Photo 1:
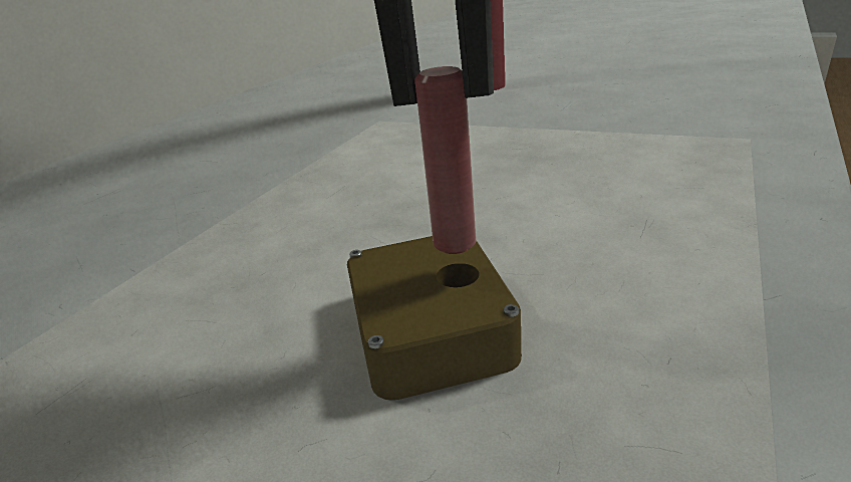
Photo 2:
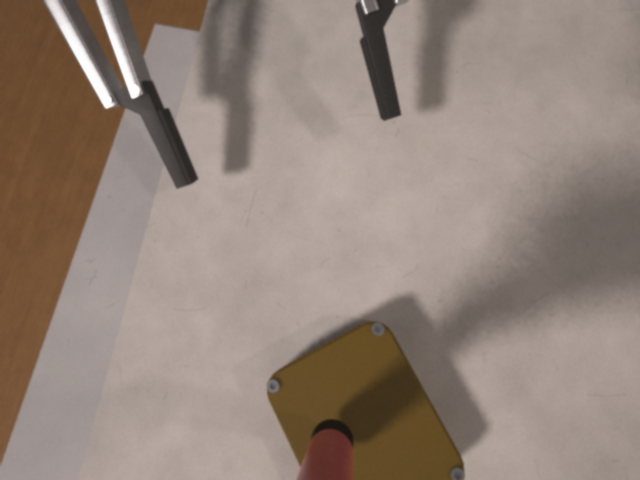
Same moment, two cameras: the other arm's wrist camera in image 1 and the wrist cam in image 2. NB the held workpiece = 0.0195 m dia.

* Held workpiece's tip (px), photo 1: (454, 245)
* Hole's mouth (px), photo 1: (457, 275)
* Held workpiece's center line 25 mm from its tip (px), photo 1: (450, 195)
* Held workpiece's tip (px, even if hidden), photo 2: (330, 452)
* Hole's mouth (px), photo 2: (332, 442)
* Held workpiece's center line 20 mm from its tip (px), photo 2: (327, 467)
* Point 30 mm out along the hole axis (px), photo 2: (328, 462)
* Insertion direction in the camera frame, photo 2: [0.08, 0.20, 0.98]
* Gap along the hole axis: 16 mm
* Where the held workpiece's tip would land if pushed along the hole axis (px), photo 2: (332, 442)
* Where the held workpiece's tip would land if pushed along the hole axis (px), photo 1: (457, 274)
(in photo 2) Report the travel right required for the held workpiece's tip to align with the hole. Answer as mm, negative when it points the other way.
0
